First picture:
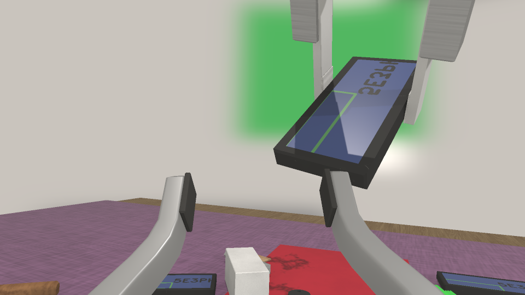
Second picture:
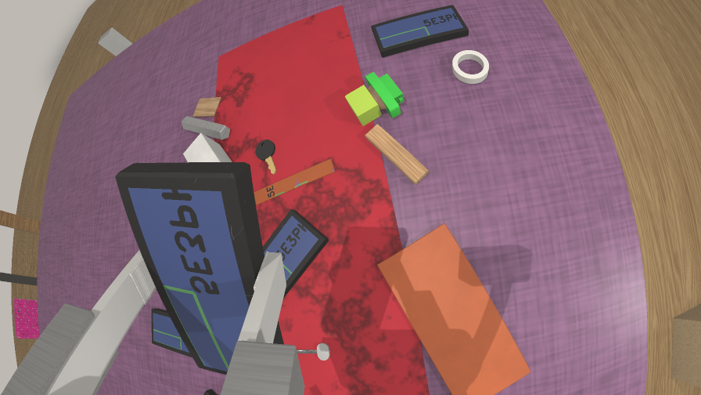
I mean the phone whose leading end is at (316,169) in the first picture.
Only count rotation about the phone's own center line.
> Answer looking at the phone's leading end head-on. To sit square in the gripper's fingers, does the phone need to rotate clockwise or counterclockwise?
clockwise

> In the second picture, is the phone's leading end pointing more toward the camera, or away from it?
away
